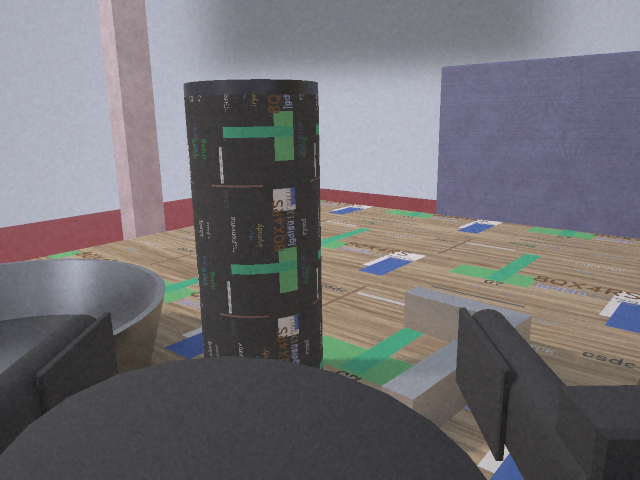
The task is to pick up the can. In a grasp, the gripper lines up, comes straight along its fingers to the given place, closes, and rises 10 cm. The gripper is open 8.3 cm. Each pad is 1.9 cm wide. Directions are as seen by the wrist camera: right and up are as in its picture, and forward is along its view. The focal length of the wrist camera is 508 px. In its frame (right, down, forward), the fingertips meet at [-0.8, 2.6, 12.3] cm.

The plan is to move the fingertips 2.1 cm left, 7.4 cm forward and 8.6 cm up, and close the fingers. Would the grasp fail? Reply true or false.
false
